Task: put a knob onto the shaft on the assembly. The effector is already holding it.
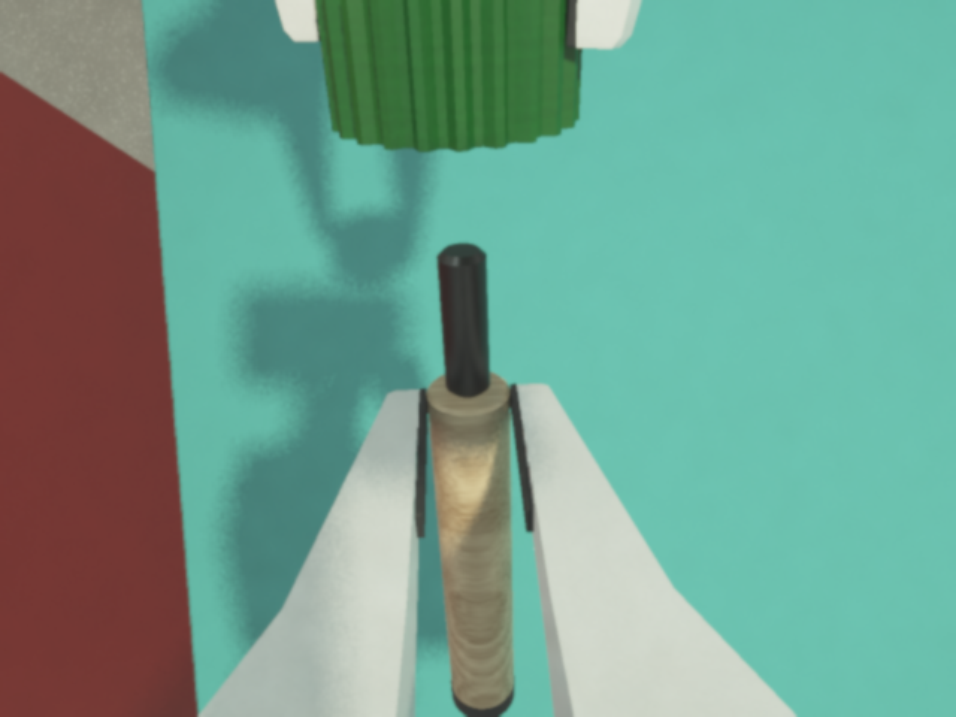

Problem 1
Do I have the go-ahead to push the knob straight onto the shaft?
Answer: Yes. It's lined up and straight, so push it straight on.
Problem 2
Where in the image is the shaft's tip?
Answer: (461, 249)
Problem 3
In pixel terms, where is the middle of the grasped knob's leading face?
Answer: (455, 119)
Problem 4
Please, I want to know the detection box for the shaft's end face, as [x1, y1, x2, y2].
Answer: [442, 242, 480, 257]
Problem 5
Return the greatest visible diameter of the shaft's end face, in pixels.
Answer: 37
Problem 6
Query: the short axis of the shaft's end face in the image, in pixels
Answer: 14
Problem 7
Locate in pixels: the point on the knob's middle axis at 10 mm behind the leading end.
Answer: (452, 39)
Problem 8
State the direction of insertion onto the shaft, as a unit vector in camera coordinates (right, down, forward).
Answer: [0.03, 0.85, 0.52]
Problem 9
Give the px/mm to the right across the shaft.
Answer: 6.6
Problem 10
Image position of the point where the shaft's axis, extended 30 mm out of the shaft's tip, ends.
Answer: (450, 32)
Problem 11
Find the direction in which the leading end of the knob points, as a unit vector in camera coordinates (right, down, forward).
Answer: [0.03, 0.85, 0.52]
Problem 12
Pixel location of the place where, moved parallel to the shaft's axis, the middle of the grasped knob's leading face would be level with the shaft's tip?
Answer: (462, 249)
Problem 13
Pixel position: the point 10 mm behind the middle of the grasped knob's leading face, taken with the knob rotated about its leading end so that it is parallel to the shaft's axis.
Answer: (451, 39)
